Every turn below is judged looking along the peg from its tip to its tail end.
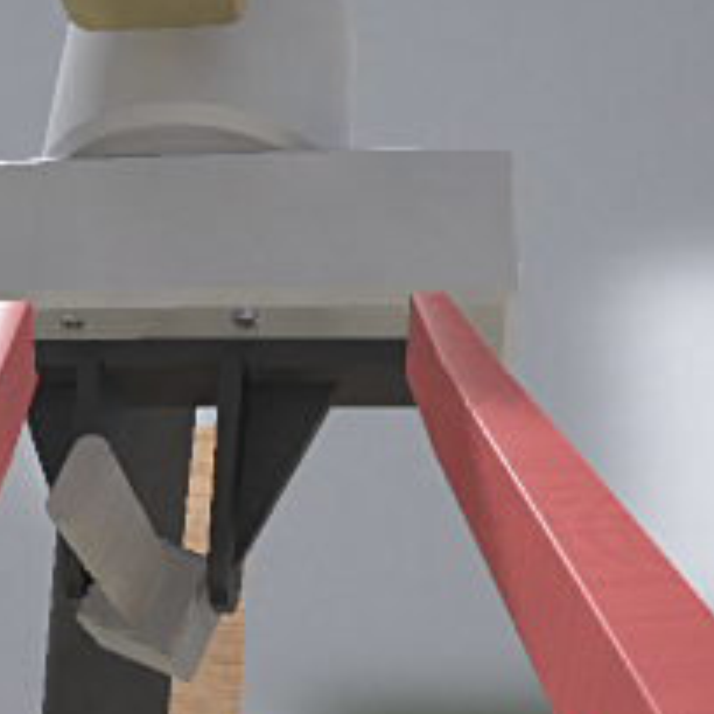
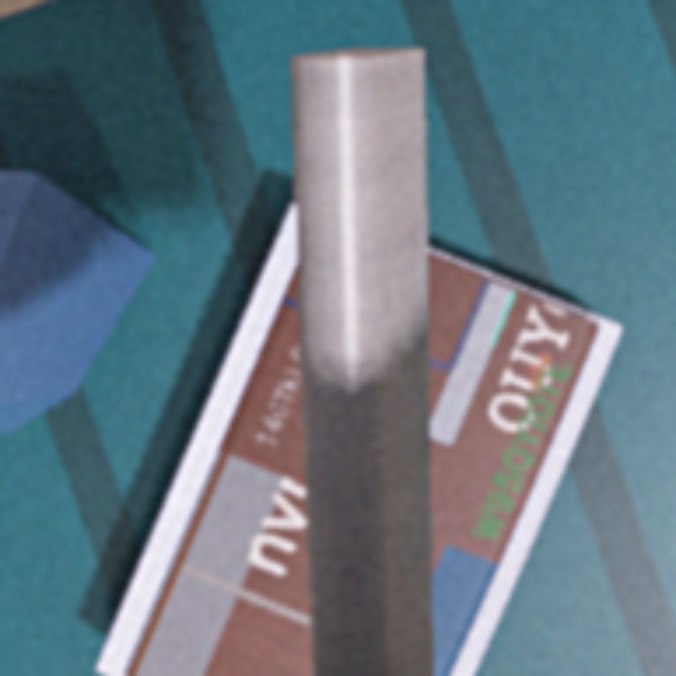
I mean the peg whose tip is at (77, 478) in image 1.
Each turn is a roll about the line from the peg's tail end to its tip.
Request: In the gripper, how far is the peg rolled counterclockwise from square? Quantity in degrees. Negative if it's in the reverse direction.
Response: -20

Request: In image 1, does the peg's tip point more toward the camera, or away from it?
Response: toward
